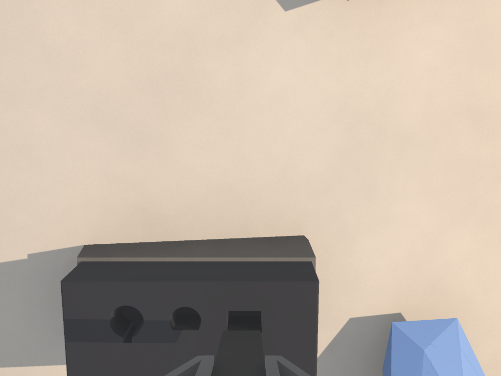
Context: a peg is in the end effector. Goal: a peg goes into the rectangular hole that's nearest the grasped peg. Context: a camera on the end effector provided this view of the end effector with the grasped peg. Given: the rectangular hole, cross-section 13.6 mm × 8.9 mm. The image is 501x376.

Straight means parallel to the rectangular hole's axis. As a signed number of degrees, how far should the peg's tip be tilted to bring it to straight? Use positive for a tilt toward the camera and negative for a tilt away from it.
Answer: +15°

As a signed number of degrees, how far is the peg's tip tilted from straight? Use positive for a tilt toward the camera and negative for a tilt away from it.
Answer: -15°

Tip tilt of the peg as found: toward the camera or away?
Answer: As found, the tip is tilted 15° away from the camera.

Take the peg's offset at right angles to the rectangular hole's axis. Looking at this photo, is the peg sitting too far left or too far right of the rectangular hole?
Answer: It's sitting too far left.

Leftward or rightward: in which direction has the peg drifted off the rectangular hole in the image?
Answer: Leftward
